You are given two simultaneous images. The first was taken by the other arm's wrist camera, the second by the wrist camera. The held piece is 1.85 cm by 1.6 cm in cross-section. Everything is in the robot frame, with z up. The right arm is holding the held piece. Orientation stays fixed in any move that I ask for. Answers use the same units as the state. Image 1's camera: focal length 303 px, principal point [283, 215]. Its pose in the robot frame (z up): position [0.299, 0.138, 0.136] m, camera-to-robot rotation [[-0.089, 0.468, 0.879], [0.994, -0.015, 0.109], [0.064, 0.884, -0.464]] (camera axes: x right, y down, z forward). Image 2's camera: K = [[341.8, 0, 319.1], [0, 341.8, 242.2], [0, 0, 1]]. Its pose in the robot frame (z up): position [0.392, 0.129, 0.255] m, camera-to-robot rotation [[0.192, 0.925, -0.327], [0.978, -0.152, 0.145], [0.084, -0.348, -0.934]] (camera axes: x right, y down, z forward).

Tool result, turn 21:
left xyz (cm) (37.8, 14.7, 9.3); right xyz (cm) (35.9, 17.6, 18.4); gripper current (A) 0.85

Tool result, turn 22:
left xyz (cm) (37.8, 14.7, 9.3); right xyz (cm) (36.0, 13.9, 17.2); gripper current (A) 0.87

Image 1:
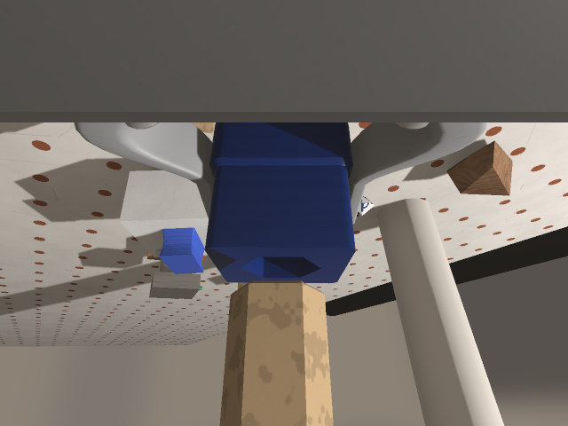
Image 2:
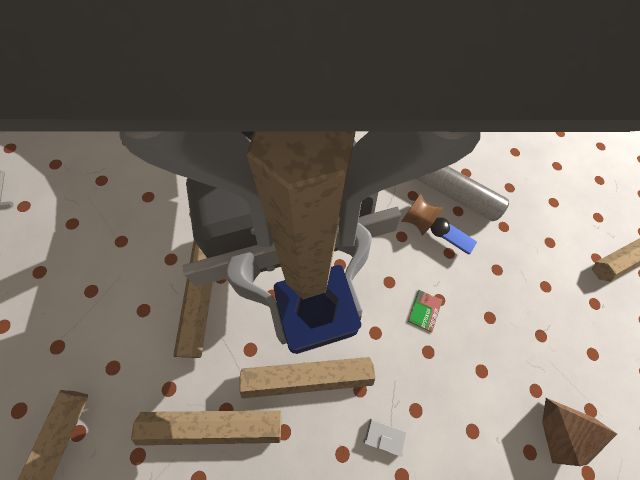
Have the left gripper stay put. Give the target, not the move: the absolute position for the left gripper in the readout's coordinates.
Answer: (37.8, 14.7, 9.3)

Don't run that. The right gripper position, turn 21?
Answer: (35.9, 17.6, 18.4)

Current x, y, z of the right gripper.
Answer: (36.0, 13.9, 17.2)
